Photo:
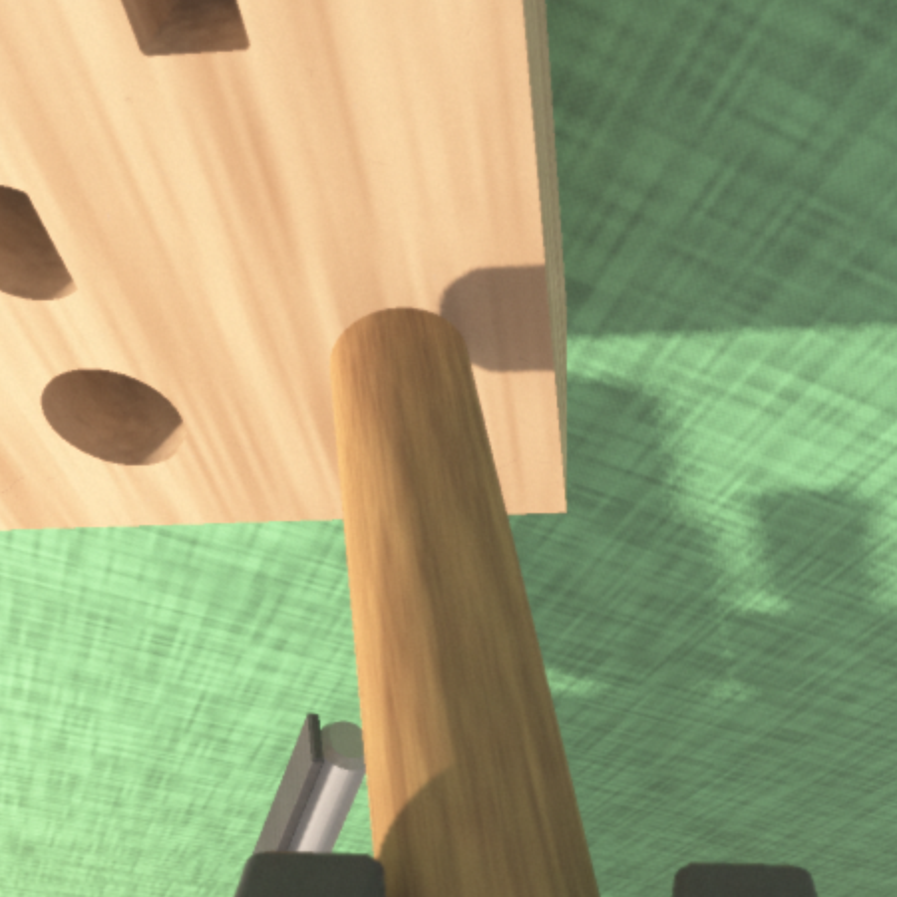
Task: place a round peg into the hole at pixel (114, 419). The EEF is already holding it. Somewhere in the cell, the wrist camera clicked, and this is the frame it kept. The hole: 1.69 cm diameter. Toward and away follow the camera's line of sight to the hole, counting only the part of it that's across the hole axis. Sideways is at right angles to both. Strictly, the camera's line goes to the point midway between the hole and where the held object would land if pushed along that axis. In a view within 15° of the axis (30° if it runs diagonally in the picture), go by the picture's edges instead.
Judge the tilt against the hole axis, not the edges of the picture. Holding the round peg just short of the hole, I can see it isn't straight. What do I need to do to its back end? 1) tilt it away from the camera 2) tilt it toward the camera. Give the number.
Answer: 1
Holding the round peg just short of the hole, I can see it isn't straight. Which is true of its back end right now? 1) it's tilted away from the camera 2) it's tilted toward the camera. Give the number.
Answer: 2
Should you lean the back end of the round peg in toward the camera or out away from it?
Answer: away
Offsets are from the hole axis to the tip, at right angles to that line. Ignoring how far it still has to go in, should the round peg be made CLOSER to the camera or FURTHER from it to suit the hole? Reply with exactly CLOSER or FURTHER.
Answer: FURTHER
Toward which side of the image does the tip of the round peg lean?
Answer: Left
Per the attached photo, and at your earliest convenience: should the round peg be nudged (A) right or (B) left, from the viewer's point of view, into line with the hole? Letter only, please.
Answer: B
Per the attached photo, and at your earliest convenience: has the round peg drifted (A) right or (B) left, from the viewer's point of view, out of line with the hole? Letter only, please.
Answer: A
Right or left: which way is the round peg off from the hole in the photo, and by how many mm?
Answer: Right, 27 mm
